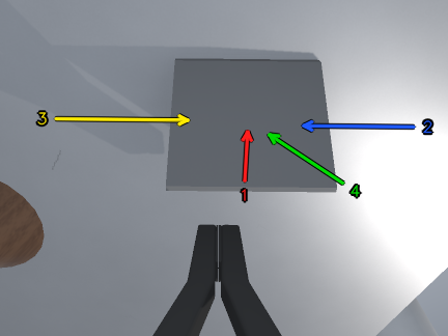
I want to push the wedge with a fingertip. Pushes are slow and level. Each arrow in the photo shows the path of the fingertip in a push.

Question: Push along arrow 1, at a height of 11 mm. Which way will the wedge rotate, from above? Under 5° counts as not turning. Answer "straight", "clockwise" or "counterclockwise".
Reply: straight
